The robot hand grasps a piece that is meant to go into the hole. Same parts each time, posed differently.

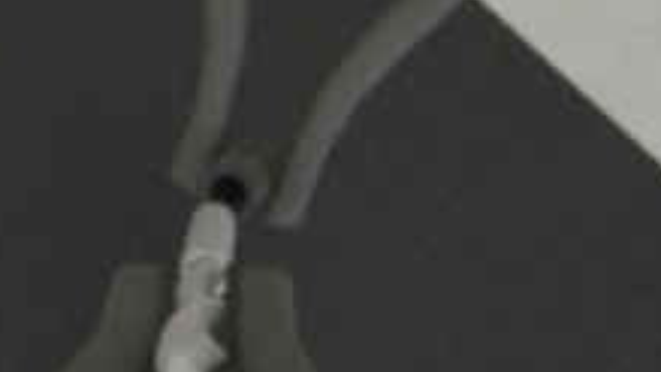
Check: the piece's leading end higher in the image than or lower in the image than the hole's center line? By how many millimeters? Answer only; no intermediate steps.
2.2 mm lower
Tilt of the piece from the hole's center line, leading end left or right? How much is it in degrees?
6.5 deg left
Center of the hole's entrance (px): [226, 195]
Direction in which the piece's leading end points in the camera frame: [0.00, -0.12, 0.99]

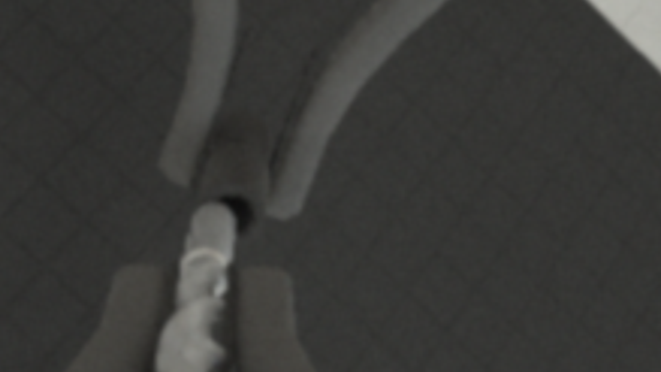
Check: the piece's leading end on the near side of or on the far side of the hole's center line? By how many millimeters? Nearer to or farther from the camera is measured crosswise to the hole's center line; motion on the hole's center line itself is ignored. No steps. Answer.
1.5 mm to the far side
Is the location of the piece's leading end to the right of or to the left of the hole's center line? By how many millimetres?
3.0 mm left
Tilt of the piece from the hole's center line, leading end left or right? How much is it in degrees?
0.2 deg left
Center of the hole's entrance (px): [231, 216]
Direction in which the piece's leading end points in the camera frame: [0.00, -0.12, 0.99]

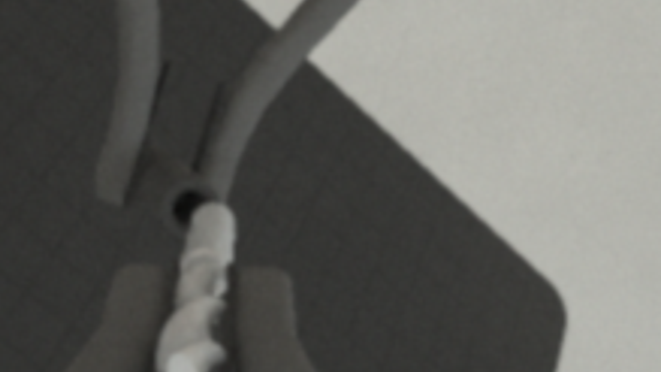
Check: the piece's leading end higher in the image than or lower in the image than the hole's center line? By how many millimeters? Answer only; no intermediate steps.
3.4 mm higher
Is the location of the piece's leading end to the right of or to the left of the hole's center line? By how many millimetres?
2.2 mm left
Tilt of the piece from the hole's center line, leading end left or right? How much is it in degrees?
16.5 deg right
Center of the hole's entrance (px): [191, 209]
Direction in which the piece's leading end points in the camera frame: [0.00, -0.12, 0.99]

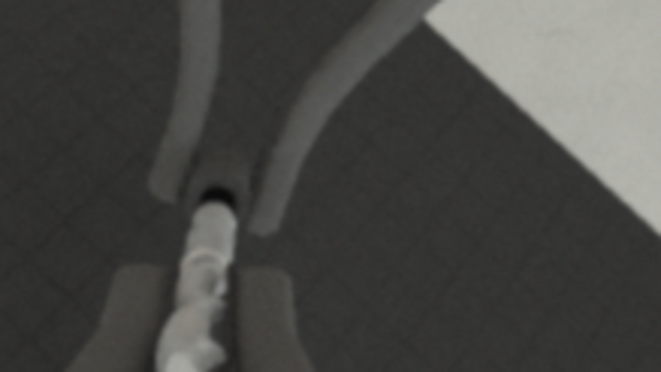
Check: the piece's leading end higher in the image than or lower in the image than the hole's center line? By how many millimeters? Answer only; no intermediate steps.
0.0 mm
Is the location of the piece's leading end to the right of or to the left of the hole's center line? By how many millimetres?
0.0 mm
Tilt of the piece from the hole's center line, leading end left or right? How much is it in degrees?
0.1 deg right
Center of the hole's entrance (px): [216, 205]
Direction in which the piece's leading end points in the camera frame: [0.00, -0.12, 0.99]
